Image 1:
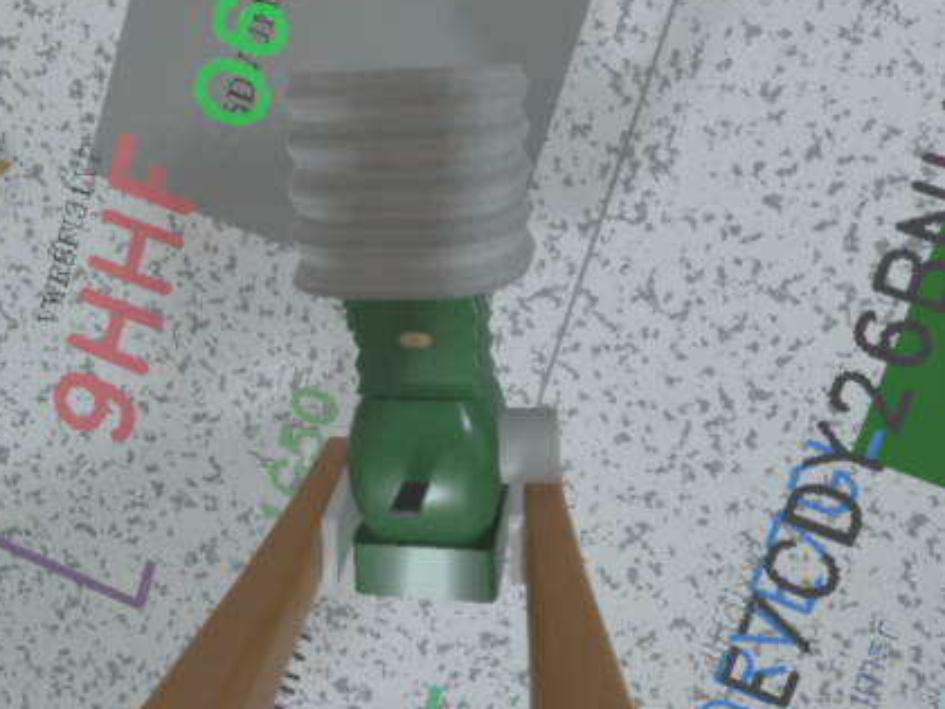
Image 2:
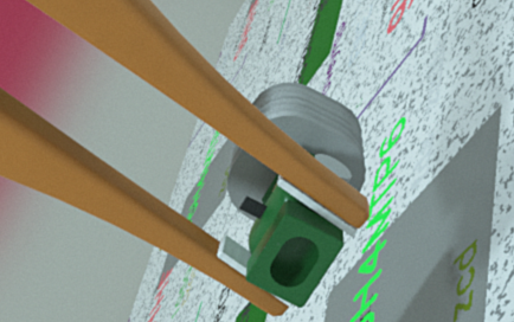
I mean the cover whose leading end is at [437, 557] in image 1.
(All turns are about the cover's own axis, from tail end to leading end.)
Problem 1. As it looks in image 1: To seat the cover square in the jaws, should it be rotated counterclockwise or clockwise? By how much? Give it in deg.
8° counterclockwise
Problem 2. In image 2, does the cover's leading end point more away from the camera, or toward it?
toward
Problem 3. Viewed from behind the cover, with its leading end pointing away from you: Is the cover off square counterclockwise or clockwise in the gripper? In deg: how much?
8° clockwise
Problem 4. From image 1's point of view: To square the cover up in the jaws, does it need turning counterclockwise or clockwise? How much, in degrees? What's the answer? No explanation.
8° counterclockwise
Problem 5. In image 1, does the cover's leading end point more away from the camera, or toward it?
away
